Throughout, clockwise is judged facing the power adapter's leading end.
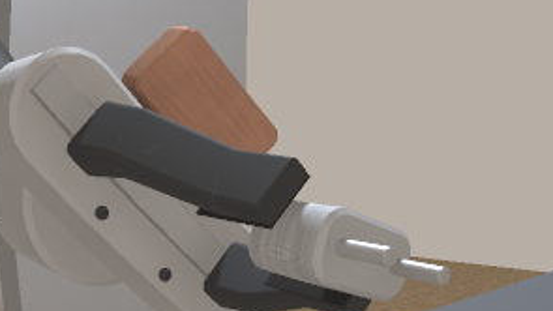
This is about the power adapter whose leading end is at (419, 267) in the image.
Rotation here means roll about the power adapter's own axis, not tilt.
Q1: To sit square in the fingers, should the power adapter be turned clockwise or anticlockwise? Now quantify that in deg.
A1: clockwise, 24°
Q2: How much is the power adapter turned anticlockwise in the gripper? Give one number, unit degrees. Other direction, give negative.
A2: 24
